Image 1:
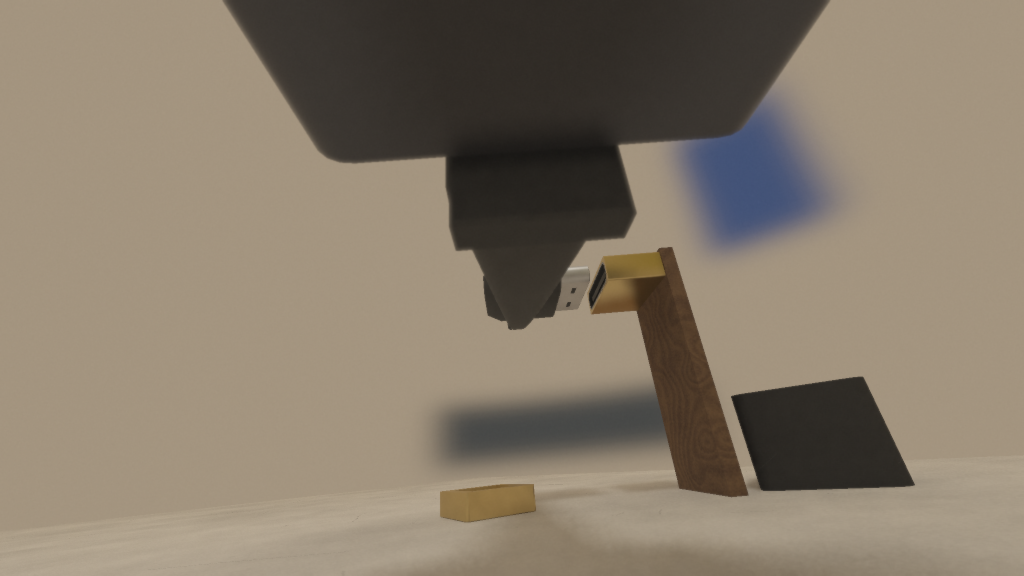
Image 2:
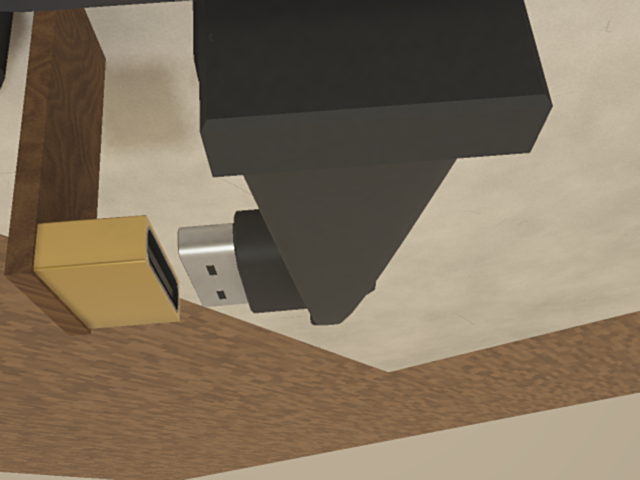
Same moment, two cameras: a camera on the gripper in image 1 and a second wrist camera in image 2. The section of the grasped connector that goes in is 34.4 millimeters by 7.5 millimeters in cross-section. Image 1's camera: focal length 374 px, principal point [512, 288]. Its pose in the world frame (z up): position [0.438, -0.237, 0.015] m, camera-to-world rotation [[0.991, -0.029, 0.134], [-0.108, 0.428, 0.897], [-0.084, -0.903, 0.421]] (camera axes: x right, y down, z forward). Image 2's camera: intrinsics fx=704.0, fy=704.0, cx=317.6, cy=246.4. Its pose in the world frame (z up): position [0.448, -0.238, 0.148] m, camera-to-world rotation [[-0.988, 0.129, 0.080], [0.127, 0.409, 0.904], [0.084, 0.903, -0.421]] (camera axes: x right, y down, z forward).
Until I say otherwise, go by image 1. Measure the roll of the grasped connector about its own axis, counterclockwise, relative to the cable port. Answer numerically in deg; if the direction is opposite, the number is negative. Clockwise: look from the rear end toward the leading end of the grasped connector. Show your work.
Across its leading end, its midline runs from [580, 281] to [583, 296]
Matched to the cable port, that would run from [580, 281] to [583, 296]
So it's rolled about 0°
Answer: 0
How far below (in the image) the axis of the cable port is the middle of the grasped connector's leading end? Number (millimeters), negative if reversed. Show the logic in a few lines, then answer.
Leading end at [582, 289], cable port at [596, 287]
Gap along the axis ≈ 6.4 mm
Pushed straight in, it lands at [596, 287]
Its miss has a component of 0.1 px down in the image
Scale that way ≈ 2.26 px/mm
Offset = 0.1 / 2.26 = 0.0 mm
Answer: 0.0
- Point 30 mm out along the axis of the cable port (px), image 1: [529, 293]
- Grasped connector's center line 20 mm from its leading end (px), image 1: [537, 292]
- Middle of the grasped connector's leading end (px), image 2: [192, 270]
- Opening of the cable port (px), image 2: [164, 272]
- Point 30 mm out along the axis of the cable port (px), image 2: [293, 262]
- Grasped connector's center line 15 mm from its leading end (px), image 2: [256, 264]
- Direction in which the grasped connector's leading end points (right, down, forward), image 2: [-1.00, 0.09, -0.02]
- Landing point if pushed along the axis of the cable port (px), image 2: [164, 272]
